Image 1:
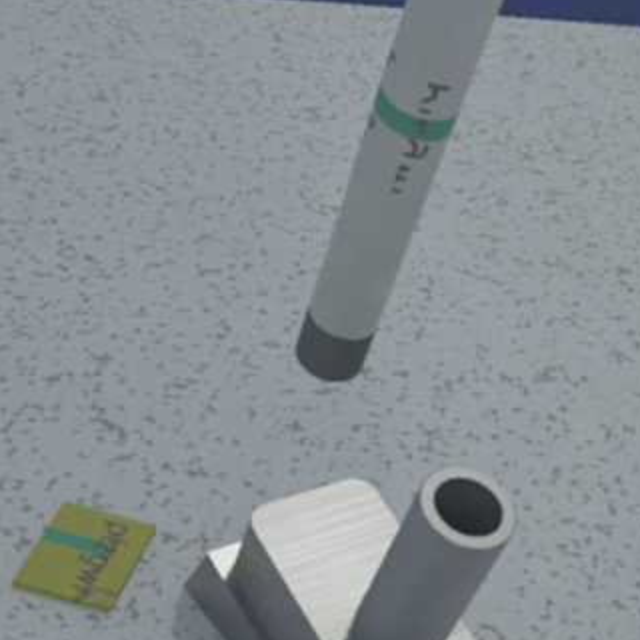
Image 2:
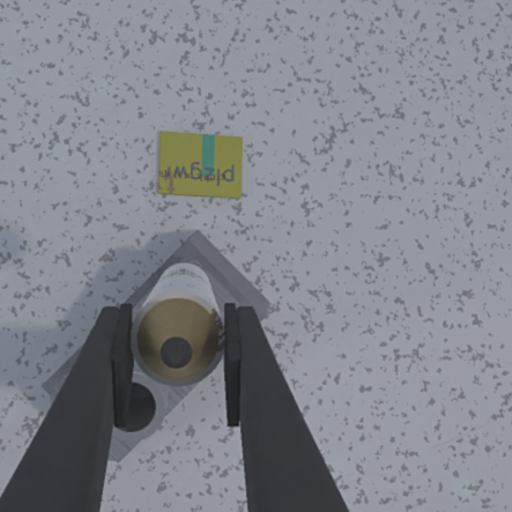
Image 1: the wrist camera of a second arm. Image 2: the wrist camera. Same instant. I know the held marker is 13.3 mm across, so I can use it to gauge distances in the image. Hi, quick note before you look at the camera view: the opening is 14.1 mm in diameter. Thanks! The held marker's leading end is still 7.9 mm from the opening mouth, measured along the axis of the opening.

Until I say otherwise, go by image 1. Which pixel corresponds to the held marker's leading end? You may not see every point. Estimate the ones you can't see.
[328, 359]
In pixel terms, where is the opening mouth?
[468, 506]
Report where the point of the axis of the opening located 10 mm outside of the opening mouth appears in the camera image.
[486, 474]
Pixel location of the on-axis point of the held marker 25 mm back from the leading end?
[362, 262]
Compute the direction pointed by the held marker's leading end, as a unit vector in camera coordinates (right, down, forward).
[-0.27, 0.57, 0.77]
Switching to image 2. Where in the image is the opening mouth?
[130, 407]
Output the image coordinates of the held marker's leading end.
[184, 285]
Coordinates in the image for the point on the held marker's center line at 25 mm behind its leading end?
[183, 292]
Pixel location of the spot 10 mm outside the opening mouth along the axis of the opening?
[127, 416]
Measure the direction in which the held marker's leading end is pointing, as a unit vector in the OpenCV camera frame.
[-0.01, 0.00, 1.00]
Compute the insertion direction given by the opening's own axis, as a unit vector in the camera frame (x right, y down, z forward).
[-0.01, -0.02, 1.00]
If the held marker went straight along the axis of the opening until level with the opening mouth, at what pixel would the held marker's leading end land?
[185, 282]
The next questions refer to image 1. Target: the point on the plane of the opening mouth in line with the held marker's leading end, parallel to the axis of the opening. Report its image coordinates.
[317, 386]
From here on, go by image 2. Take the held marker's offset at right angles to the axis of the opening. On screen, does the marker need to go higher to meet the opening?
No
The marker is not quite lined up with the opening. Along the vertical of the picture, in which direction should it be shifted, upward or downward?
Downward
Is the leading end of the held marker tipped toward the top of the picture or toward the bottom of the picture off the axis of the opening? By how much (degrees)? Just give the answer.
down, 1°
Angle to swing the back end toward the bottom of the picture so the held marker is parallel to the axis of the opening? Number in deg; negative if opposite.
1
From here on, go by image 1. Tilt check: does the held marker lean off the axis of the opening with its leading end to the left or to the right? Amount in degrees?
right, 1°
